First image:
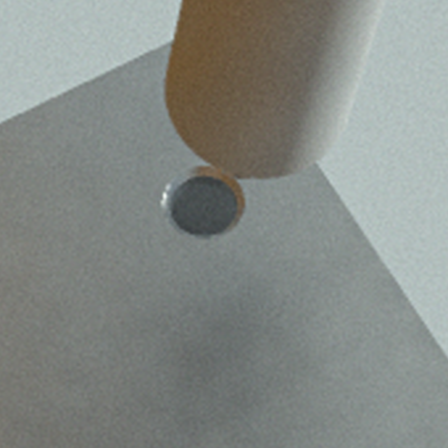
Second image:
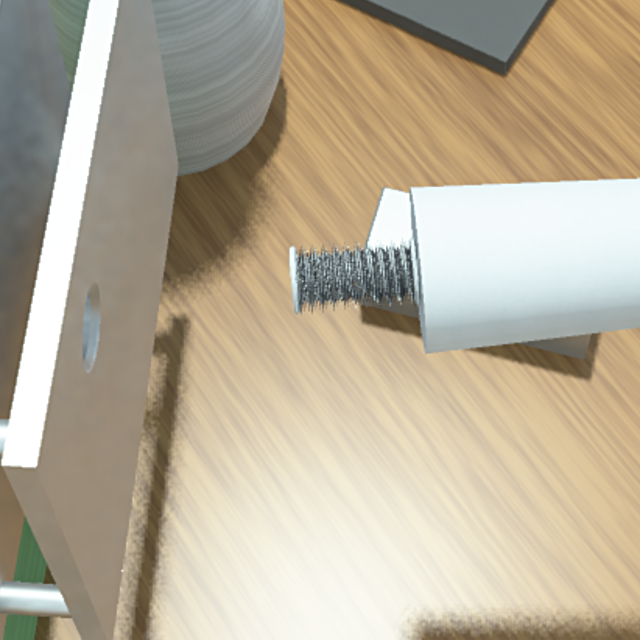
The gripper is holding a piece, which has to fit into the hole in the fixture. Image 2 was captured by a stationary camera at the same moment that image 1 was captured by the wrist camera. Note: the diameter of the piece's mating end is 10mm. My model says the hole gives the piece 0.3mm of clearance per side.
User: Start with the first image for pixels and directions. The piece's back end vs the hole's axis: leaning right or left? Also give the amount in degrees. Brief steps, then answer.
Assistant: Tip at (243, 148)
30 mm back along its center line: (269, 47)
If it were straight, that would be at (244, 26)
The difference has a component of 25.2 px right
At about 8.51 px/mm, that's 25.2 / 8.51 = 3.0 mm
Its back end leans asin(3.0 / 30) = 6° that way, so its tip points left
Answer: 6 deg right
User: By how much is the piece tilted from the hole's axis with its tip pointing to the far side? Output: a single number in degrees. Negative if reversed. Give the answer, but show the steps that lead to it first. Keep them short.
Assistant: Tip at (243, 148)
30 mm back along its center line: (269, 47)
If it were straight, that would be at (244, 26)
The difference has a component of 19.6 px to the near side
At about 7.23 px/mm, that's 19.6 / 7.23 = 2.7 mm
Its back end leans asin(2.7 / 30) = 5° that way, so its tip points to the far side
Answer: +5
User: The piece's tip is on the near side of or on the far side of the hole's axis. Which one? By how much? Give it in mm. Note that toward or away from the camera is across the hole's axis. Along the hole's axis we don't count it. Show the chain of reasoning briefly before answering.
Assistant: The first image: tip at (243, 148), hole at (203, 202)
The second image: tip at (292, 280), hole at (91, 326)
Let g be the gap along the axis, d the offset away from the first image's camera, and s the offset to the right in the first image
s ≈ 6.0 mm
In the first image it looks 7.2 mm out along the axis: 0.44 g + 0.9 d - 0.03 s = 7.2
In the second image it looks 28.0 mm out along the axis: 0.98 g - 0.15 d - 0.11 s = 28.0
Solving: g = 28.4 mm, d = -5.7 mm
Answer: 5.7 mm to the near side
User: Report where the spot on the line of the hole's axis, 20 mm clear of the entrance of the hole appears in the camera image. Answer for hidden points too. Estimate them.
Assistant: (200, 141)
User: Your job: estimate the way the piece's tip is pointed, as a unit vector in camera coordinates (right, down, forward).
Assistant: [-0.10, 0.33, 0.94]
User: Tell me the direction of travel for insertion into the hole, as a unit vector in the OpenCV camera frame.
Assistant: [0.00, 0.42, 0.91]
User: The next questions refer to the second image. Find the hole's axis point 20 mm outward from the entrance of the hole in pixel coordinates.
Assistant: (230, 334)
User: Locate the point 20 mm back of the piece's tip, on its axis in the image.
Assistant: (432, 269)
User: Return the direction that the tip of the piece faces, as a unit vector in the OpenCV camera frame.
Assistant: [-1.00, 0.09, 0.05]
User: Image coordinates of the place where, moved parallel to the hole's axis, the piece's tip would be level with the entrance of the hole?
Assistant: (97, 270)
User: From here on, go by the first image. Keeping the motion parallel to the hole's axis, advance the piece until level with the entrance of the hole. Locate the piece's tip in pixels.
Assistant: (242, 234)
